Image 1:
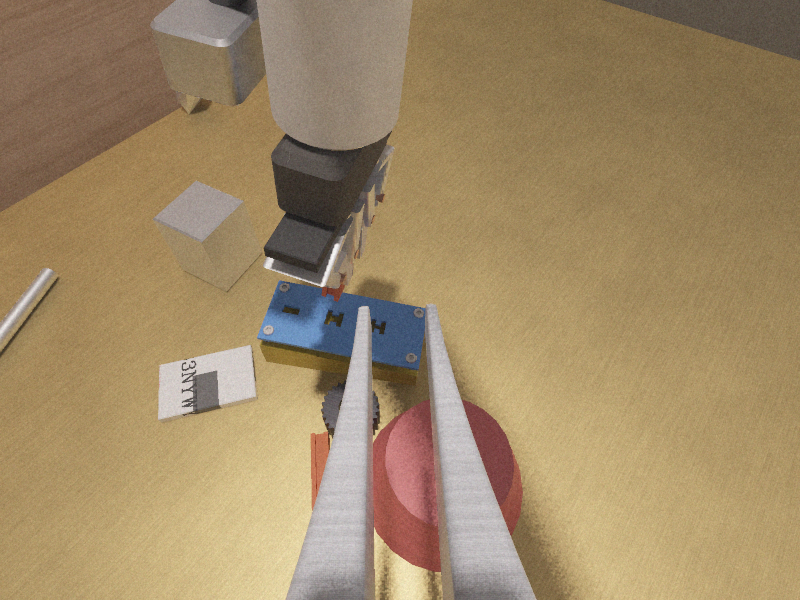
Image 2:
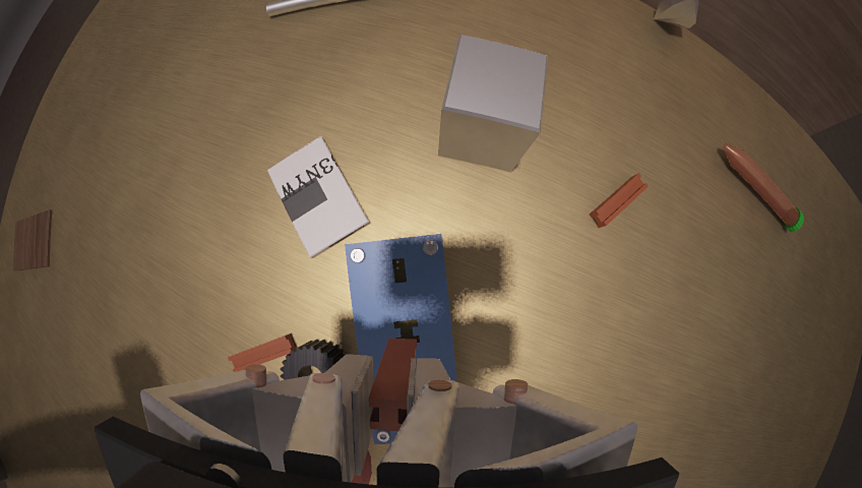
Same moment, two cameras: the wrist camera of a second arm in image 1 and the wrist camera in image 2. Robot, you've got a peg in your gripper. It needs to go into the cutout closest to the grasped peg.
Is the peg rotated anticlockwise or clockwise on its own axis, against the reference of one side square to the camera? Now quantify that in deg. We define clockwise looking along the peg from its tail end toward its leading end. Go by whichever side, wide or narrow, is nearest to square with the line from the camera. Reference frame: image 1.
14° clockwise

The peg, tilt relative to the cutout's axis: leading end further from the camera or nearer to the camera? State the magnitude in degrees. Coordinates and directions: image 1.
Hard to tell from this view: somewhere between 9° nearer and 20° further. A closer look or another angle would help.

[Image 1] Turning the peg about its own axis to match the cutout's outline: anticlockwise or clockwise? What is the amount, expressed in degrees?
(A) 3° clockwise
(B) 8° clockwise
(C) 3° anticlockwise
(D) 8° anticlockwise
D

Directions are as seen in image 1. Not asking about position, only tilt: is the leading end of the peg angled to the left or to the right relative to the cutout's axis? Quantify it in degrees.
Can't tell exactly from this view: somewhere between 27° left and 2° right. A closer look or another angle would help.
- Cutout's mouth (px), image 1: (334, 318)
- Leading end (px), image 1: (332, 291)
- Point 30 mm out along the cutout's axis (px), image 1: (332, 291)
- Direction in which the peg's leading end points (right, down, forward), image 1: [-0.19, 0.49, 0.85]
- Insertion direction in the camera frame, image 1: [-0.08, 0.56, 0.83]
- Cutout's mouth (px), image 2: (406, 332)
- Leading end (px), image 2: (402, 351)
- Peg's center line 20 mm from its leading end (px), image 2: (396, 377)
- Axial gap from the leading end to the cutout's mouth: 29.4 mm
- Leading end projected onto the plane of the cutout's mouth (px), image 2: (406, 332)
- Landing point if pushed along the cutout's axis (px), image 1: (334, 318)
